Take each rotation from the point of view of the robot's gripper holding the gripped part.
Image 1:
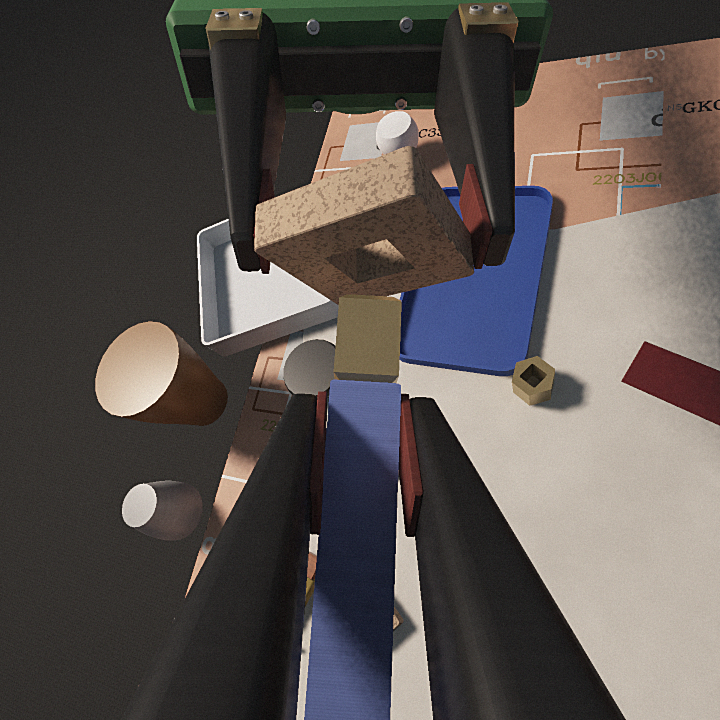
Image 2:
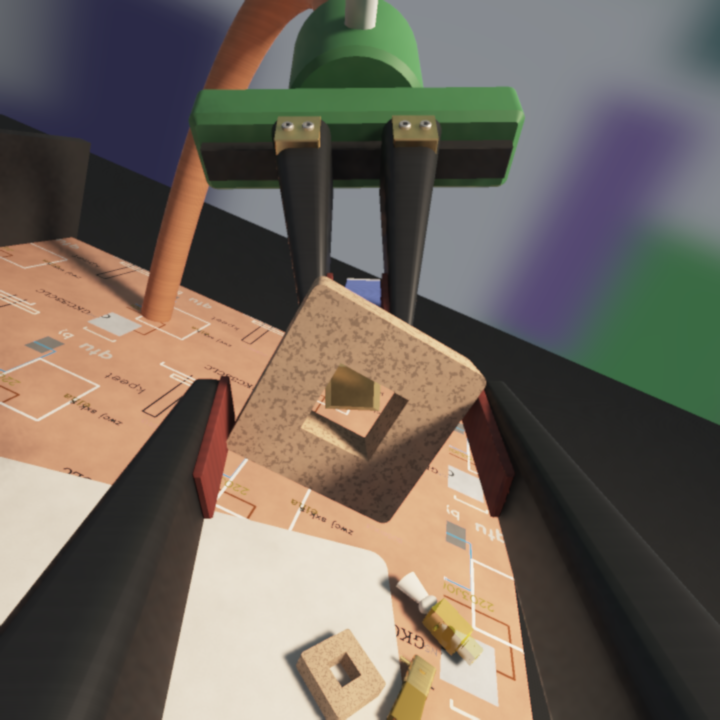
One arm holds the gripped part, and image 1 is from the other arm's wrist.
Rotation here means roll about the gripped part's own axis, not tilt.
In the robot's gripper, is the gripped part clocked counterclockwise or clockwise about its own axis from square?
Clockwise
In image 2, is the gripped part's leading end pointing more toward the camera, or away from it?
Away
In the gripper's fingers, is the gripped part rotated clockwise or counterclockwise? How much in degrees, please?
29 degrees clockwise
